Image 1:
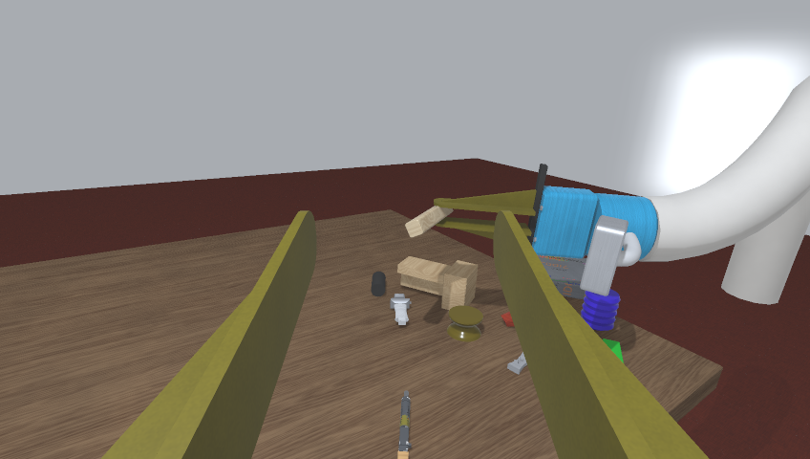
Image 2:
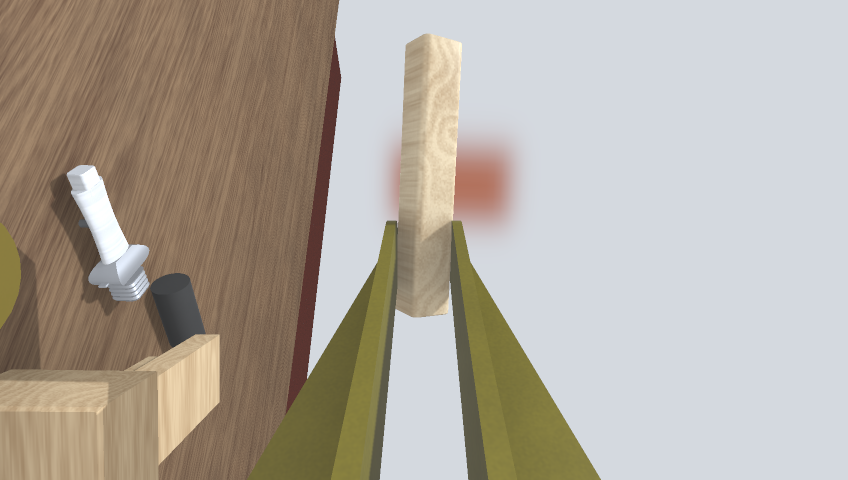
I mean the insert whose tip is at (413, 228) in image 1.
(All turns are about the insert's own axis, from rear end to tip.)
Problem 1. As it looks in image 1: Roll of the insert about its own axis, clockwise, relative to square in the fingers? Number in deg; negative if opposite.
-31
